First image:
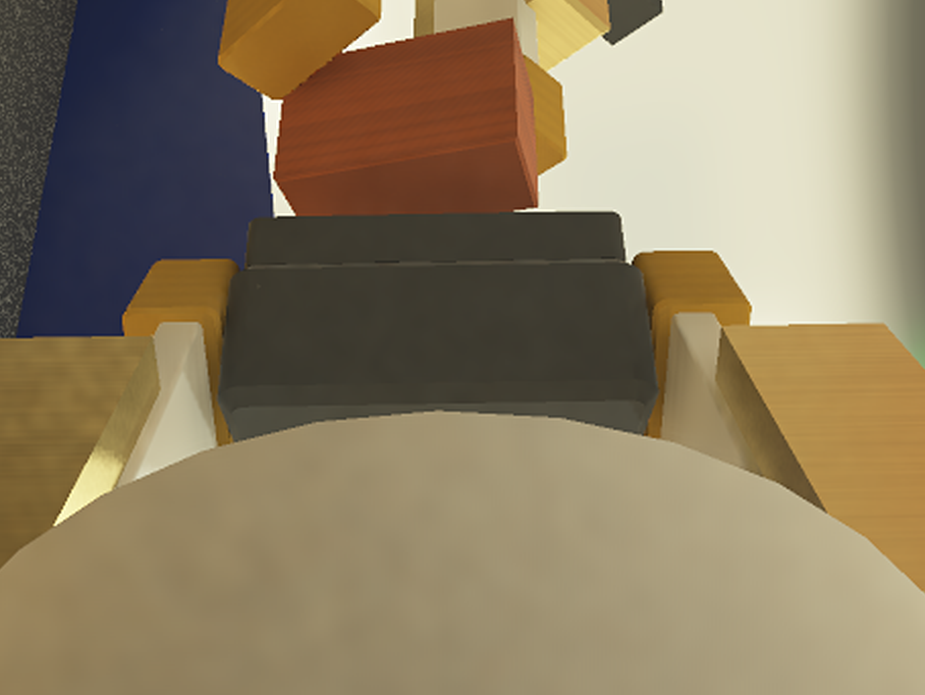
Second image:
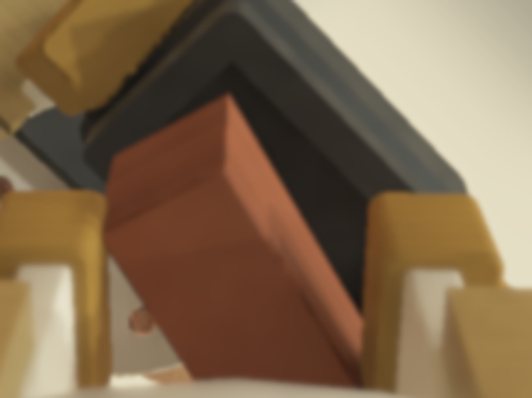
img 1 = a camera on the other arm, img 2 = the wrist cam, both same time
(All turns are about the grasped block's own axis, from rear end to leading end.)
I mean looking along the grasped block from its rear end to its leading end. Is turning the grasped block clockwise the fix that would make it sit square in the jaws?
Yes
